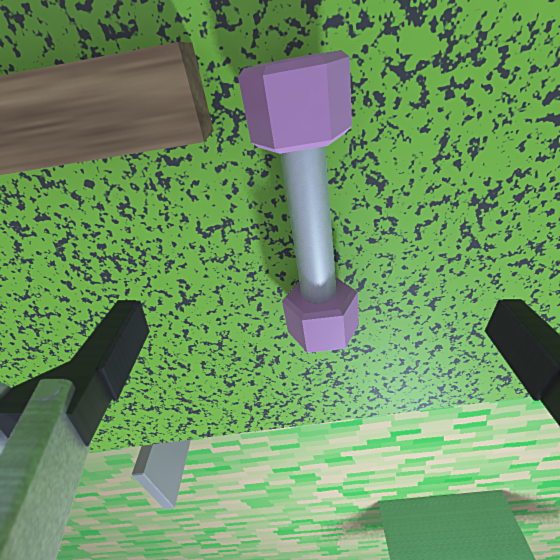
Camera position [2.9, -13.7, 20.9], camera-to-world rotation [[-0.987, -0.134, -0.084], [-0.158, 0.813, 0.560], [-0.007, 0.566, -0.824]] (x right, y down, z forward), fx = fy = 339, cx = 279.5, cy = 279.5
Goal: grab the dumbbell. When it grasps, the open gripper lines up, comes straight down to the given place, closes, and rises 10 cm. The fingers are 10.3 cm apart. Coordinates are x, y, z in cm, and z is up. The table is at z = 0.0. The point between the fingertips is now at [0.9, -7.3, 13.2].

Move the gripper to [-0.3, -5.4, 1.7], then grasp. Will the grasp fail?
No.

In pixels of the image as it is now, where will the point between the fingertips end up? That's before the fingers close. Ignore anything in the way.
[314, 219]
